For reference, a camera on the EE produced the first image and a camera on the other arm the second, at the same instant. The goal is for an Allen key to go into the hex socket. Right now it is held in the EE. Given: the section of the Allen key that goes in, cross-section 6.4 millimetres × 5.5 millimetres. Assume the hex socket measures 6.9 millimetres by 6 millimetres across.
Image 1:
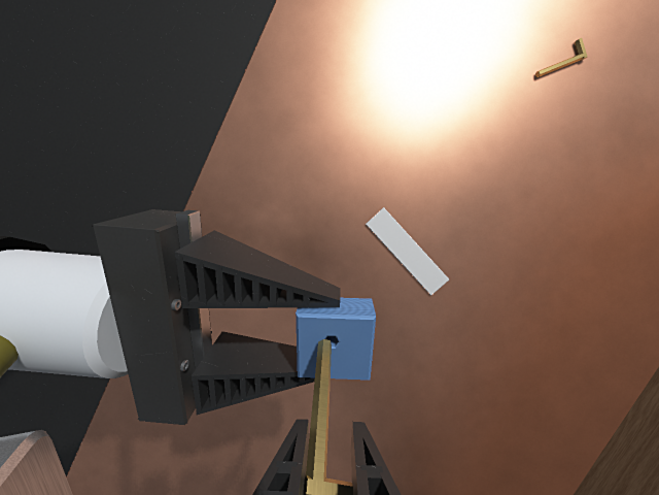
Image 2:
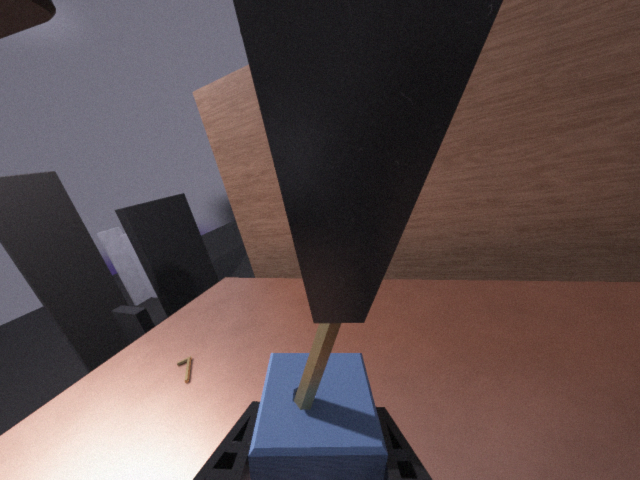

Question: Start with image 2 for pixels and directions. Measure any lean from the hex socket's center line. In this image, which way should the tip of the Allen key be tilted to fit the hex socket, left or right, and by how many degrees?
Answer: Right, 14 degrees

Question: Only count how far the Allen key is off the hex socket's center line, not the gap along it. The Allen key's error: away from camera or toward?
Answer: Toward the camera.

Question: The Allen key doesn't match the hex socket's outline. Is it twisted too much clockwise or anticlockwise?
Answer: clockwise
